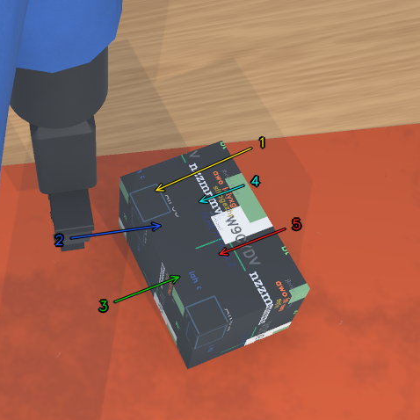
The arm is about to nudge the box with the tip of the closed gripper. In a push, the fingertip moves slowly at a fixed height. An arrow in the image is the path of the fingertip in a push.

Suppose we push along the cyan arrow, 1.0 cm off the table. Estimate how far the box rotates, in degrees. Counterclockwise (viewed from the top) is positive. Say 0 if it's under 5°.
19
